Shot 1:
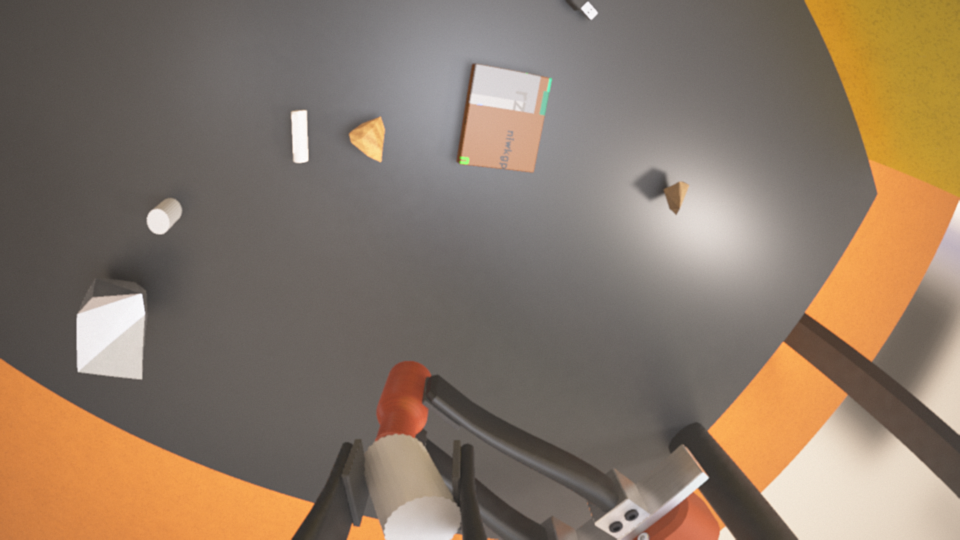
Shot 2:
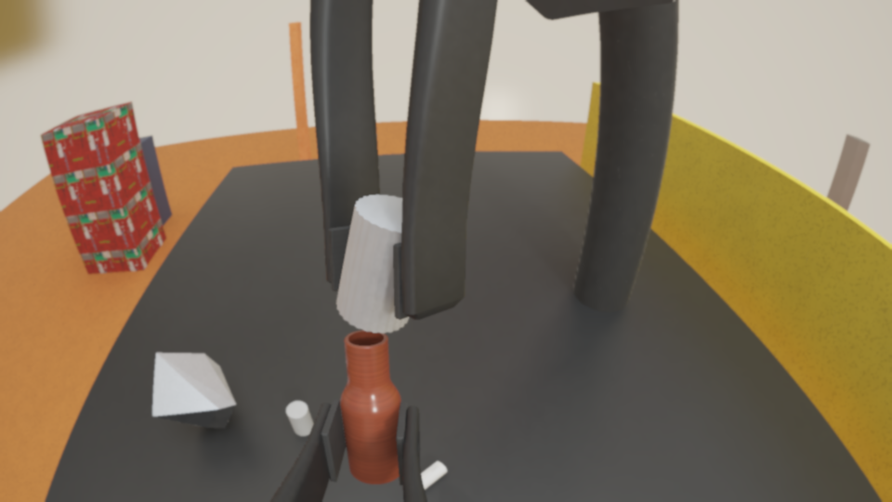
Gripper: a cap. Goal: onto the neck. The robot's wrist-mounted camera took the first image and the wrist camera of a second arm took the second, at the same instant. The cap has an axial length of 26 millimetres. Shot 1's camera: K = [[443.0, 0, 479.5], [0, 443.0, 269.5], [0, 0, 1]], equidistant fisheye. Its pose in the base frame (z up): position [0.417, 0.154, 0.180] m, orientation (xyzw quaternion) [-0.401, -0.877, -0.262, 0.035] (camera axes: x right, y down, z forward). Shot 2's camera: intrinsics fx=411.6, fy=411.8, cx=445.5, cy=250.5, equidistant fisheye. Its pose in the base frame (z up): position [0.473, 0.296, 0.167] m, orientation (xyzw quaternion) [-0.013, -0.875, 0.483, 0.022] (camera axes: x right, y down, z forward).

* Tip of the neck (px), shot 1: (393, 448)
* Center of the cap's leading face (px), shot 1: (394, 462)
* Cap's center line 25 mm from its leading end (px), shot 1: (422, 523)
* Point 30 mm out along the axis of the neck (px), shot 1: (375, 521)
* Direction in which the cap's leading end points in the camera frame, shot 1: [-0.40, -0.20, 0.90]
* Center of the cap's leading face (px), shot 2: (373, 308)
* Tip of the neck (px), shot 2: (366, 338)
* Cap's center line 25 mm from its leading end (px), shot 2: (395, 217)
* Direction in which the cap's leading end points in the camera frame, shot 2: [-0.28, 0.85, 0.45]
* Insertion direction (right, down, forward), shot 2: [-0.01, 0.98, 0.22]
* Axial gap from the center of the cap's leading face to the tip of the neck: 8 mm
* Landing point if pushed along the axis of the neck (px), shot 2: (374, 338)
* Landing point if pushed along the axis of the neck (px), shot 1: (398, 444)
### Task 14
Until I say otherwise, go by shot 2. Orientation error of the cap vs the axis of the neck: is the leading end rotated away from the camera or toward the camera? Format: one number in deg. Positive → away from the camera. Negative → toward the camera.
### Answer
+18
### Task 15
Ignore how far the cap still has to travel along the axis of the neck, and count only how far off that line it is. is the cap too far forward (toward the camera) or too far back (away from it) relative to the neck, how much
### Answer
too far forward, 1 mm
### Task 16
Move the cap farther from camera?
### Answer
Yes
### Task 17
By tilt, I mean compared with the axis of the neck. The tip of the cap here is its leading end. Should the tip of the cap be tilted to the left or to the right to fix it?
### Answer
The tip should be tilted to the right.
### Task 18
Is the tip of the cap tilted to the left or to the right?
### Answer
The tip is tilted to the left.
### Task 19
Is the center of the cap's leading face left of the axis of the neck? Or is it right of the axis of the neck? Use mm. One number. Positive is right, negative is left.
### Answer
+2
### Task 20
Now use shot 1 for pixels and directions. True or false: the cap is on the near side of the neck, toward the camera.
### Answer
True
